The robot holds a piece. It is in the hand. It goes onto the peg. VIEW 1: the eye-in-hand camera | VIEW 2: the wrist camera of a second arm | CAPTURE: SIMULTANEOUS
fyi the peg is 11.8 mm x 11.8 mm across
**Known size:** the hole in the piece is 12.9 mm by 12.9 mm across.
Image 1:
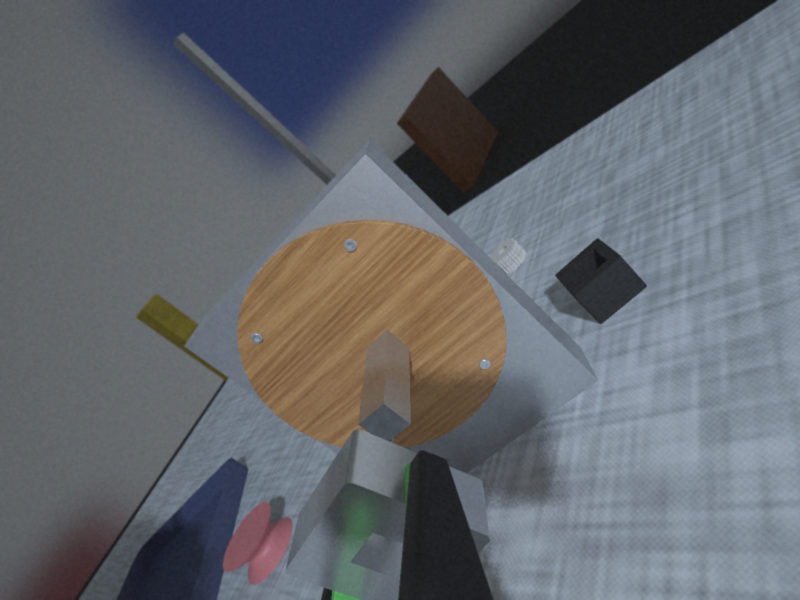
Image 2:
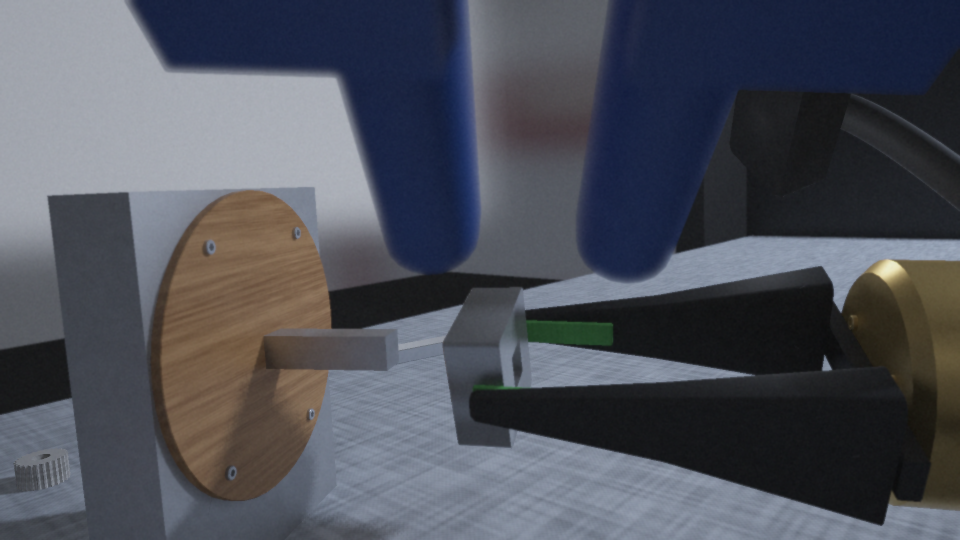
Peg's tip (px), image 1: [384, 424]
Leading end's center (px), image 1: [388, 498]
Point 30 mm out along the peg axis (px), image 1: [380, 499]
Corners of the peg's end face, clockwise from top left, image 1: [358, 424], [383, 403], [410, 424], [384, 444]
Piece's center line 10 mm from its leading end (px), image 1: [386, 530]
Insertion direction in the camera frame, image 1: [0.01, -0.46, 0.89]
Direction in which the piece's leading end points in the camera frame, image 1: [0.03, -0.49, 0.87]
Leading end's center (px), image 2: [465, 363]
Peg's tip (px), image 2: [392, 349]
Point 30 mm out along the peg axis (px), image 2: [477, 350]
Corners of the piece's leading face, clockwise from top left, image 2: [473, 285], [485, 380], [458, 447], [441, 342]
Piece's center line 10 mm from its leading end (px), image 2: [495, 364]
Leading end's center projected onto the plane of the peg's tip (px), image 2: [391, 362]
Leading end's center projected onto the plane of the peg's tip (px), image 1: [390, 434]

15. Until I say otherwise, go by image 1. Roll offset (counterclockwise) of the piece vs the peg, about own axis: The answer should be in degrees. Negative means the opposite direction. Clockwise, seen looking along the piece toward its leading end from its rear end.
17

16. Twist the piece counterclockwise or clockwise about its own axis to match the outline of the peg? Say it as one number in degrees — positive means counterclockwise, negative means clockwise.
-17

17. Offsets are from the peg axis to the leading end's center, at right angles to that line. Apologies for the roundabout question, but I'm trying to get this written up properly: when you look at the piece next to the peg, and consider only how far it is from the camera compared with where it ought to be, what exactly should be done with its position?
Move it closer to the camera

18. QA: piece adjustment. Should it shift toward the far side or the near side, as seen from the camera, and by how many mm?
Near side, 4 mm

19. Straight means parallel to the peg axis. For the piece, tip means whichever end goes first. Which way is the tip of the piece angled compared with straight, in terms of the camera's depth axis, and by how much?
Toward the camera, 2°

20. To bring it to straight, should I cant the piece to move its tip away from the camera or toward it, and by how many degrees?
Tip away from the camera, 2°
